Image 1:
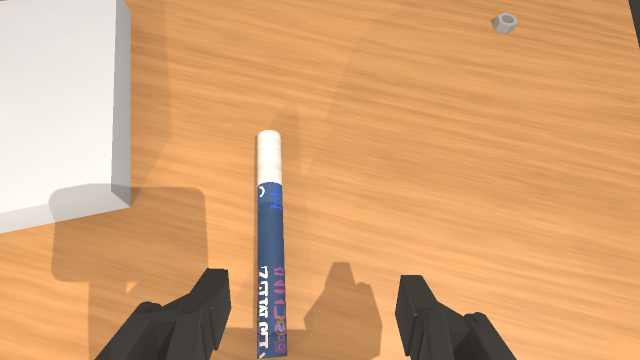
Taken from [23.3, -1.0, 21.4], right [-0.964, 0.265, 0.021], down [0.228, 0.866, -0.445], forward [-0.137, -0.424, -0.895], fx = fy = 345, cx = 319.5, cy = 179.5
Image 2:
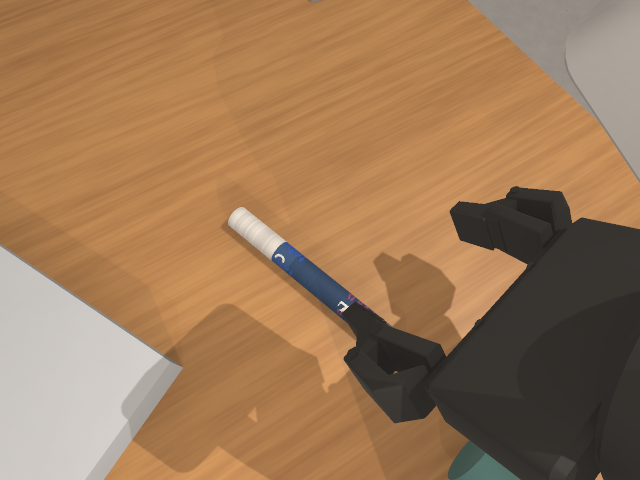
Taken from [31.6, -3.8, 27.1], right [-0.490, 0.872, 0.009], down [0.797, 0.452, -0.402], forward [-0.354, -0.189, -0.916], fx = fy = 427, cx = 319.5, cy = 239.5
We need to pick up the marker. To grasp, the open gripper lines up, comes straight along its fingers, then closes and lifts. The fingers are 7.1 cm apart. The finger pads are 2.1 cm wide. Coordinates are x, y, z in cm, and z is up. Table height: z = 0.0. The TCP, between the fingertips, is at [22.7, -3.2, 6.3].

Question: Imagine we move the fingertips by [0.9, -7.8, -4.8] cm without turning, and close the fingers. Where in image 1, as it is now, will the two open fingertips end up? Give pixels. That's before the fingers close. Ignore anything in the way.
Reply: [213, 183] and [324, 187]

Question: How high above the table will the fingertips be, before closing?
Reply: 1.5 cm

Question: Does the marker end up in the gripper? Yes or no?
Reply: Yes

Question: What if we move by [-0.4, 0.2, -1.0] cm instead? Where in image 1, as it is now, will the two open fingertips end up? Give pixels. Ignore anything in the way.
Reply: [244, 295] and [402, 300]

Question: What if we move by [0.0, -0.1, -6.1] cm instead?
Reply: [252, 303] and [374, 307]

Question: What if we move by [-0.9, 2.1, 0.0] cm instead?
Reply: [259, 337] and [436, 342]

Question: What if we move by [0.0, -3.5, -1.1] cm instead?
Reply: [223, 221] and [367, 226]
